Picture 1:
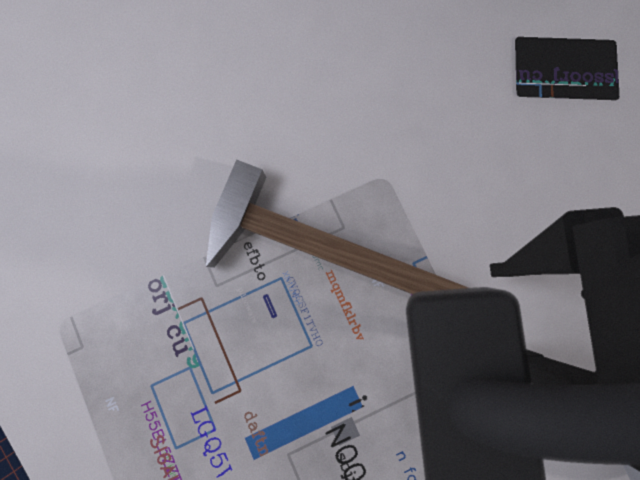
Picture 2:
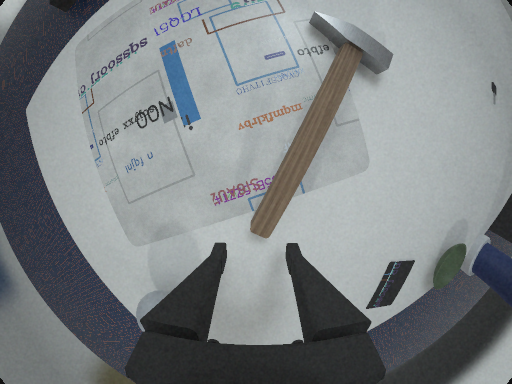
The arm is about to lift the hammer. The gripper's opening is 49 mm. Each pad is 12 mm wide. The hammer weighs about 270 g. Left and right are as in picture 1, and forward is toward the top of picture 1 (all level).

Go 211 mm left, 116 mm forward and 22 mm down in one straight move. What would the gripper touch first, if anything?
The hammer
